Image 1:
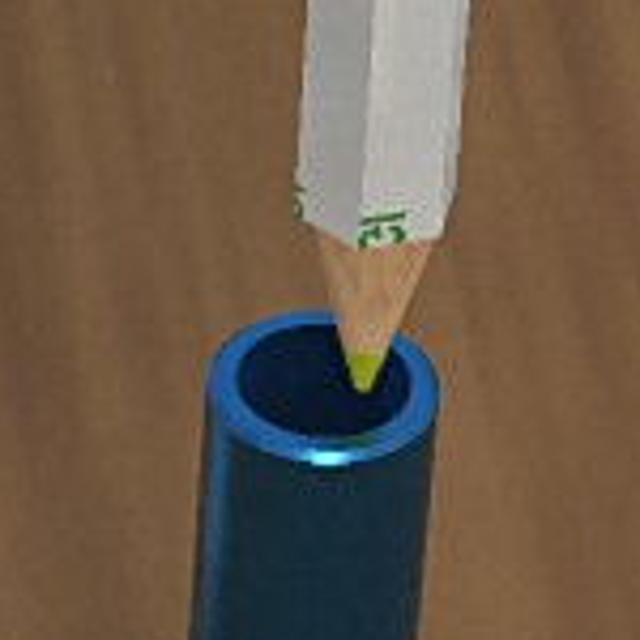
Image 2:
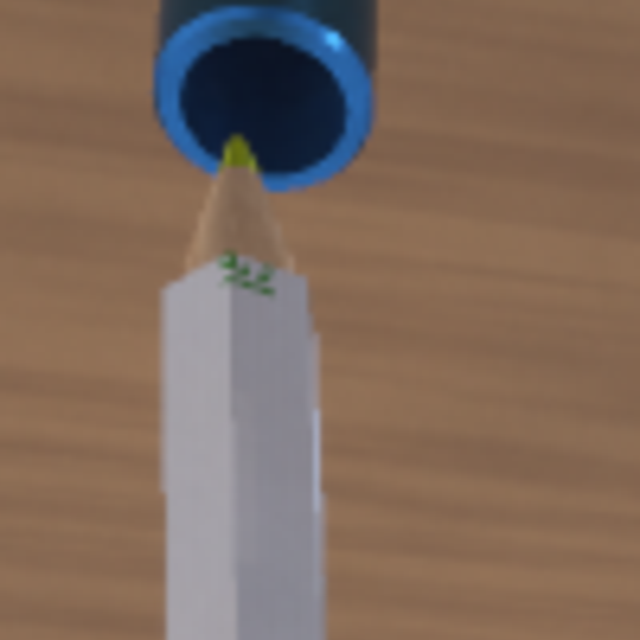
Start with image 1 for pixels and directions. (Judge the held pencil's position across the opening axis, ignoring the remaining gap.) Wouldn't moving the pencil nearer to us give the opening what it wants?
No
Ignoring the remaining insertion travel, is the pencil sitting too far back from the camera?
No.
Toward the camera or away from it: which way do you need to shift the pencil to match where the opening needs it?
Away
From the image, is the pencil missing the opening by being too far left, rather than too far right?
No
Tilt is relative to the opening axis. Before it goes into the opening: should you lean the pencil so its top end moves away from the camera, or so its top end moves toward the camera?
toward
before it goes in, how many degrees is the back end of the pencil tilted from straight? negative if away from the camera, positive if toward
-3.7°
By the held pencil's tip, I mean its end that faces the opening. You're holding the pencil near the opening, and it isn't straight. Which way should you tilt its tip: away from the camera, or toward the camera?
away
